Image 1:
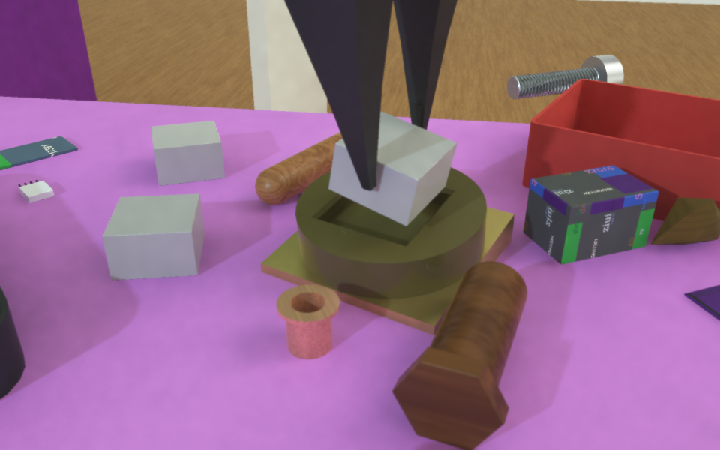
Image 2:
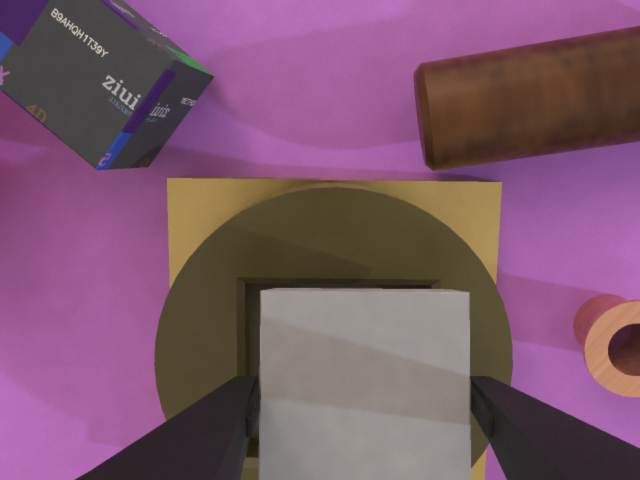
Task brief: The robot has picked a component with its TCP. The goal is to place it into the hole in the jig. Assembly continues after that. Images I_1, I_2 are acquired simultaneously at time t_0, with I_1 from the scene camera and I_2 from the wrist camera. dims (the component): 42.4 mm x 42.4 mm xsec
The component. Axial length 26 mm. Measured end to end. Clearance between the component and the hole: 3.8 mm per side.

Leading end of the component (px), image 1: [388, 188]
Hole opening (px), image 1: [384, 203]
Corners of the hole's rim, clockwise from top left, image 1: [316, 216], [367, 170], [450, 191], [404, 243]
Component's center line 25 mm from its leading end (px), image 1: [397, 144]
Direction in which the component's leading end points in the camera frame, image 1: [-0.15, 0.78, 0.61]
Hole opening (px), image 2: [336, 376]
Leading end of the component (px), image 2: [362, 375]
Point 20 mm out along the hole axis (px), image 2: [339, 408]
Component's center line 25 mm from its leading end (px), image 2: [363, 396]
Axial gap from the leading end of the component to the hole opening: 14.1 mm
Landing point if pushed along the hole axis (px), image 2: [358, 355]
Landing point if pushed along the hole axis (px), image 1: [389, 212]
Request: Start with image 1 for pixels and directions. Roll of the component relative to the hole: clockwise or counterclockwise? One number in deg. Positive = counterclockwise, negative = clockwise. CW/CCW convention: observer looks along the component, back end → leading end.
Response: 1
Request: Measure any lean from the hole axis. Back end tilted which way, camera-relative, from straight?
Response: Toward the camera.
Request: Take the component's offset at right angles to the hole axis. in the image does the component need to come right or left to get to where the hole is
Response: left
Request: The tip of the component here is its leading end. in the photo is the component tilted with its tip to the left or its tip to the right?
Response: left
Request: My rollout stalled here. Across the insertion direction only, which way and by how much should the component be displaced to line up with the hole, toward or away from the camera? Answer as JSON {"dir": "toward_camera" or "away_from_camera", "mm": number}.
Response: {"dir": "away_from_camera", "mm": 8.0}
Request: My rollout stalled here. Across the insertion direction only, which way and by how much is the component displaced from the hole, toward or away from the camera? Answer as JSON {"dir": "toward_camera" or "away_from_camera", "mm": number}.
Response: {"dir": "toward_camera", "mm": 8.0}
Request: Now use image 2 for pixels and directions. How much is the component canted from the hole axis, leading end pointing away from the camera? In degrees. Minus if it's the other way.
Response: 12
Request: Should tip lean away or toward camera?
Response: toward
